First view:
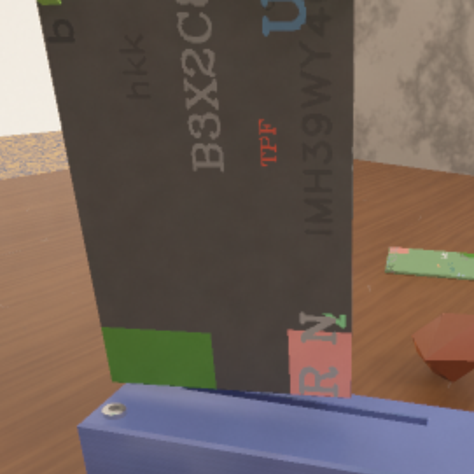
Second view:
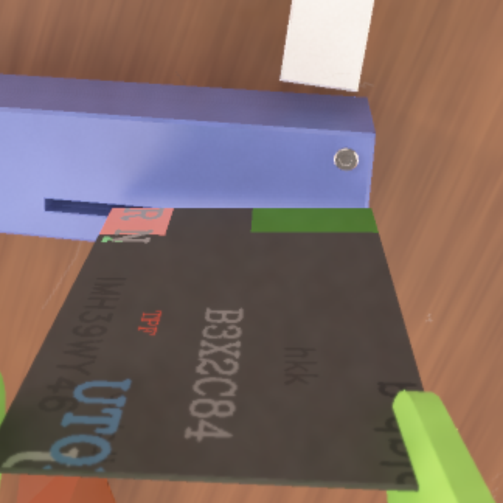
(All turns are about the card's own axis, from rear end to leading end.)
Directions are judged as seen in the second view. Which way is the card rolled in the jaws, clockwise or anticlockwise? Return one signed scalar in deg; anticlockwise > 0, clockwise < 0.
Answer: 4.2

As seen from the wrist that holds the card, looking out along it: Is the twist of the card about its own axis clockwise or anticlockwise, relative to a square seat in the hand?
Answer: Anticlockwise

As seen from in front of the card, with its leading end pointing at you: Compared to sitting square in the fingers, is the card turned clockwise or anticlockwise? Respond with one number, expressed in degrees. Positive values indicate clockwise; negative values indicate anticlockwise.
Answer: 4.2
